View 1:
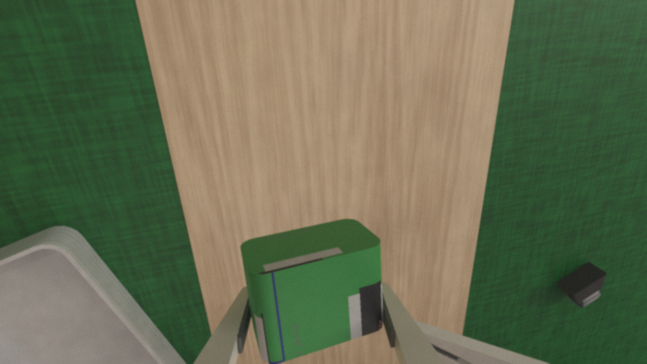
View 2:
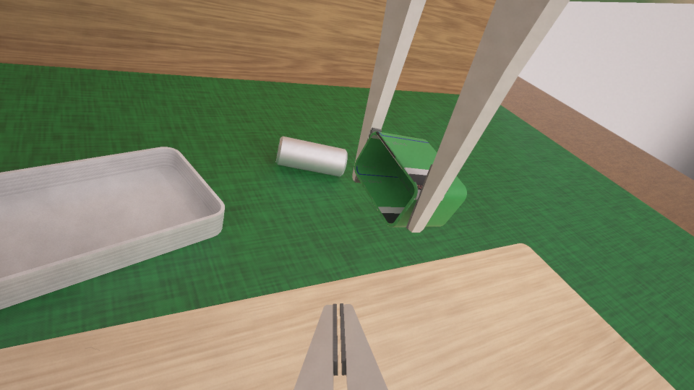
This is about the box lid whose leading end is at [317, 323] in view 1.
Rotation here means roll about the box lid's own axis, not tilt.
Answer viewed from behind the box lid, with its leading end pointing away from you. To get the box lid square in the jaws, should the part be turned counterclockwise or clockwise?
clockwise

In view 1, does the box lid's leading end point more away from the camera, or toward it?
away
